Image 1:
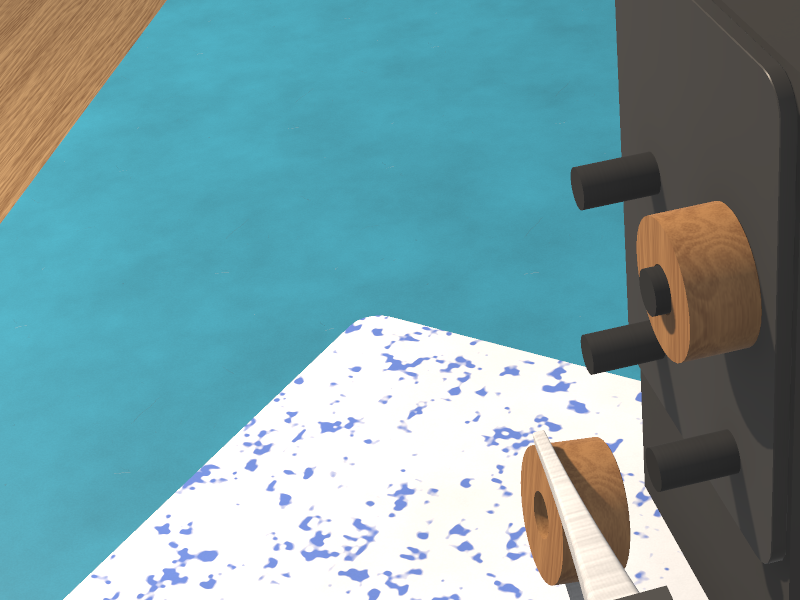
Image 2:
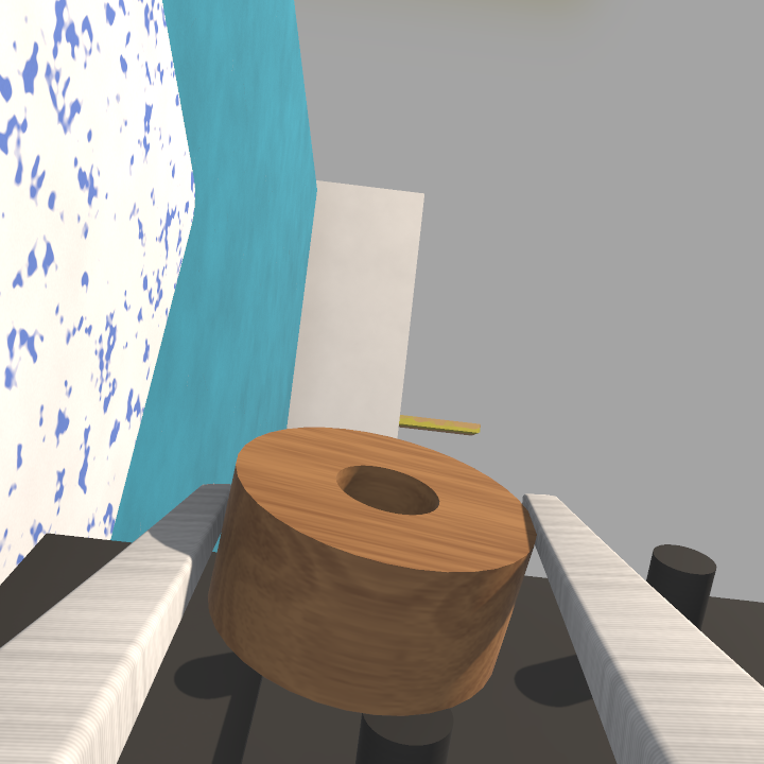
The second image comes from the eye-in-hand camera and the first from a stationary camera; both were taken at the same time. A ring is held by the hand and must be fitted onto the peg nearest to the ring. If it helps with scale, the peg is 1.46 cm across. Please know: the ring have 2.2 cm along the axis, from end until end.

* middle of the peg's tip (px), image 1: x=653, y=469
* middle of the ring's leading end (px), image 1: x=606, y=506
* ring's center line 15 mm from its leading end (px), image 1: x=561, y=512
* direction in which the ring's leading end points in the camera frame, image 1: [0.97, -0.11, 0.19]
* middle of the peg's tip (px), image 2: x=408, y=713
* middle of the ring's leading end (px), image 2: x=353, y=616
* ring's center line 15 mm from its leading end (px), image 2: x=376, y=530
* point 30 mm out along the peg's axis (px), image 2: x=433, y=543
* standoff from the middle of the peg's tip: 16 mm
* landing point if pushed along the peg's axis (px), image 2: x=342, y=705
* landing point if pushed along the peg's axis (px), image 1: x=654, y=494
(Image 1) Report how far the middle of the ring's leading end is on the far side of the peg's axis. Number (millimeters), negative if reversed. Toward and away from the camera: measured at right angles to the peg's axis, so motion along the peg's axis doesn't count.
+7
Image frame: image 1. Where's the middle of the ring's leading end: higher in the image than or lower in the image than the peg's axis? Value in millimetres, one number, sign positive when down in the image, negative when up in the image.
+8
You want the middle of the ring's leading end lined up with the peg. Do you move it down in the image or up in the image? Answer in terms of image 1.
up
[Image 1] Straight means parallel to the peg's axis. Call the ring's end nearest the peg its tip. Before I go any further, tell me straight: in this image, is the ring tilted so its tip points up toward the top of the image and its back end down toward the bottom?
No
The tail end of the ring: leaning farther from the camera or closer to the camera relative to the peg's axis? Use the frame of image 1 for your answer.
closer
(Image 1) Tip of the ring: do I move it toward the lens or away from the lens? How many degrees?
Toward the lens, 5°
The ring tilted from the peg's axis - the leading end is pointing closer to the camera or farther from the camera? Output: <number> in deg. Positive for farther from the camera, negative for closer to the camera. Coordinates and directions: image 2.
0
